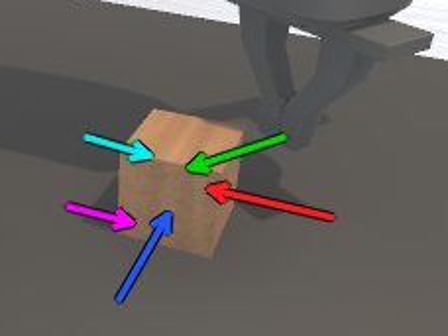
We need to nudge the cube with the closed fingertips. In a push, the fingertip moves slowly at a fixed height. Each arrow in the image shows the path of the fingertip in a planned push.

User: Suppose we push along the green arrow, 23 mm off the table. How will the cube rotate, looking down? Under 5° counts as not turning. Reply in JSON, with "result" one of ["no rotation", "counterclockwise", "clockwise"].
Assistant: {"result": "clockwise"}
